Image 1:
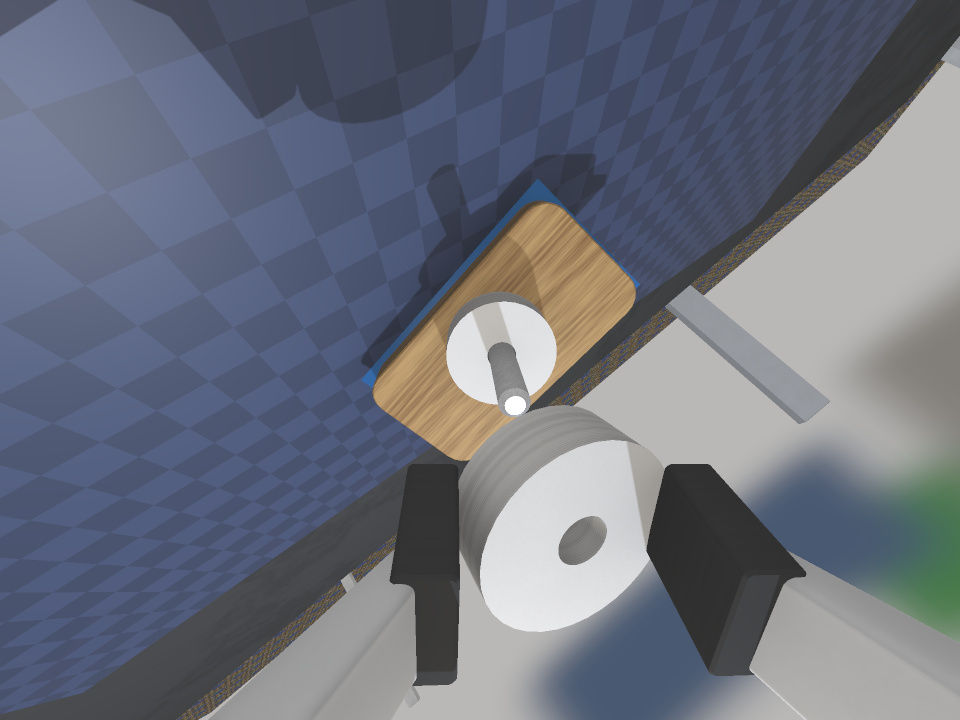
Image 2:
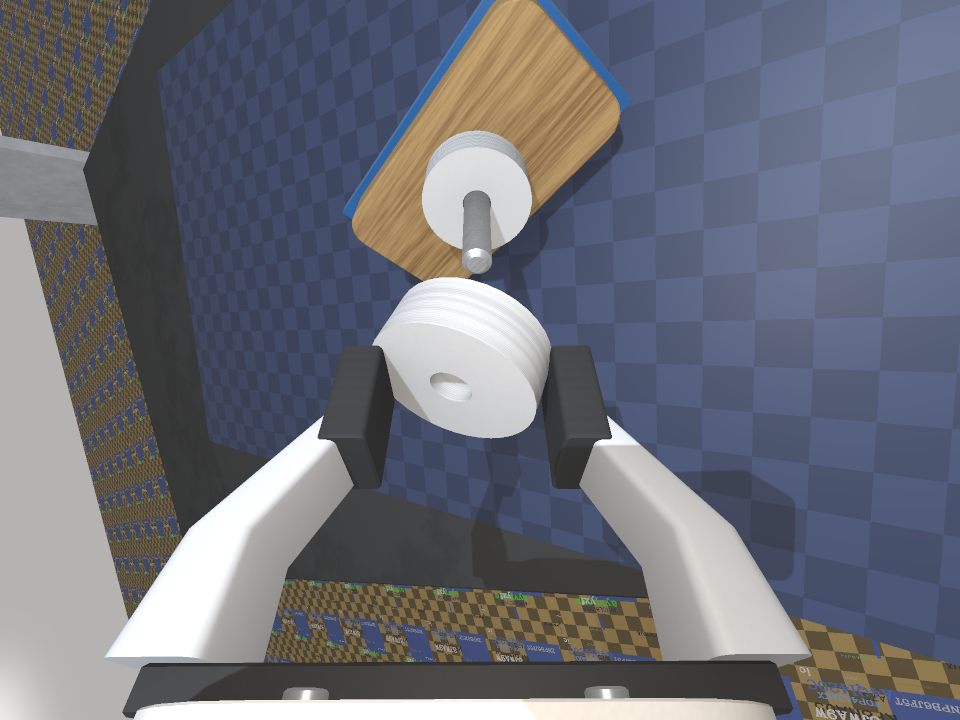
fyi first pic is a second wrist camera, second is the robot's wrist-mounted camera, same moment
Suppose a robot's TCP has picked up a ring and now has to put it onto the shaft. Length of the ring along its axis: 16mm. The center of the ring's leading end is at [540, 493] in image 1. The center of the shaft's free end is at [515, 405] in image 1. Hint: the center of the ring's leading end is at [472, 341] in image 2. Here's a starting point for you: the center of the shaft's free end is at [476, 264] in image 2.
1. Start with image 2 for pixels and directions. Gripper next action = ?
Tilt the ring's back end 19° right and 4° closer to the camera, pivoting on its leading end. Shift the ring 1.0 mm right and 1.8 mm farther from the camera. Then push it straight on.
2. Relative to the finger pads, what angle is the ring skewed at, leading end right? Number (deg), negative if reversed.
19
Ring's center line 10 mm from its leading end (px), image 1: [566, 522]
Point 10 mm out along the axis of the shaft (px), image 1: [520, 423]
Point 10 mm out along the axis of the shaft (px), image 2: [476, 284]
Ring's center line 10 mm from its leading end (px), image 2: [459, 370]
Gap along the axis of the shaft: 36.6 mm
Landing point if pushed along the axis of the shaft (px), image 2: [473, 260]
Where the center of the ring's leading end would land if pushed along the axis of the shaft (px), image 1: [518, 411]
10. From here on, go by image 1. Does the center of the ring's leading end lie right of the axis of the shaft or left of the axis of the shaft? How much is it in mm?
0.5 mm right
